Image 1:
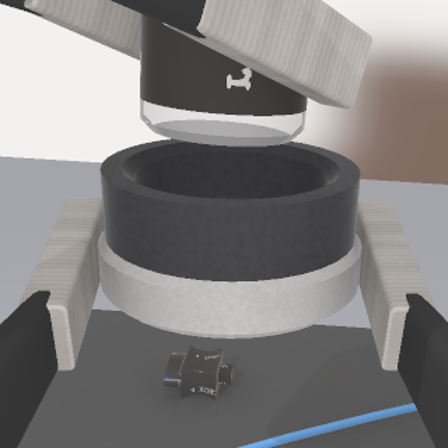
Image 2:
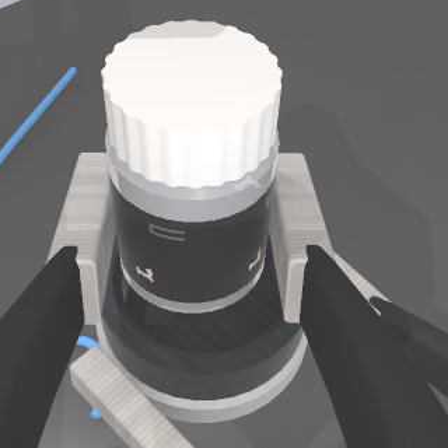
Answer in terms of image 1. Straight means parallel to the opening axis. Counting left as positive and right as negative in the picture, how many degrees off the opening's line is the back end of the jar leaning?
-3°
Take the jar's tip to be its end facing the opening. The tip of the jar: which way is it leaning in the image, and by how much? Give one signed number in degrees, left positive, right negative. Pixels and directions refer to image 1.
3°
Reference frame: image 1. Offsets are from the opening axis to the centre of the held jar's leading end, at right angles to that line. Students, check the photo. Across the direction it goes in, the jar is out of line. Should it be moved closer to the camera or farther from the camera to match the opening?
Closer
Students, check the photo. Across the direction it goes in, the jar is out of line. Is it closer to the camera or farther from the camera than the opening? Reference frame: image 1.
Farther
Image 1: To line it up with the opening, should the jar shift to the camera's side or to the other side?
the camera's side
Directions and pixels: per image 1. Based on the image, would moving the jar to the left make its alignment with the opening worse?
Yes
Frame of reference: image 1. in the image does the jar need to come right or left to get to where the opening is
right
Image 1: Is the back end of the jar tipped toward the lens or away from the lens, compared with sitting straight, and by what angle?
Away from the lens, 3°
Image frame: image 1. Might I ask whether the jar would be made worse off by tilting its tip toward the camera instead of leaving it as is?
Yes
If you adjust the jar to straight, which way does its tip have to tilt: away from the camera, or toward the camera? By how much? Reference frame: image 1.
Away from the camera, 3 degrees
